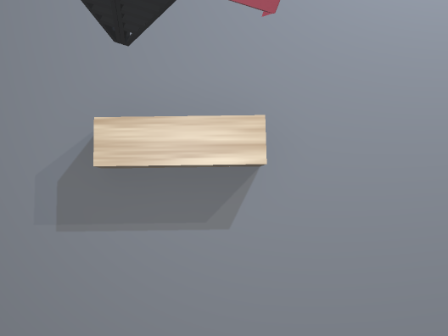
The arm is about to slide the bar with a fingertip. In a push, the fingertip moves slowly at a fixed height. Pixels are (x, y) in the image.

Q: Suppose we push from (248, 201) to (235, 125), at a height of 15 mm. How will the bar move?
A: It slides, and turns counterclockwise by about 35° (seen from above).

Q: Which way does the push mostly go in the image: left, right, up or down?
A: up
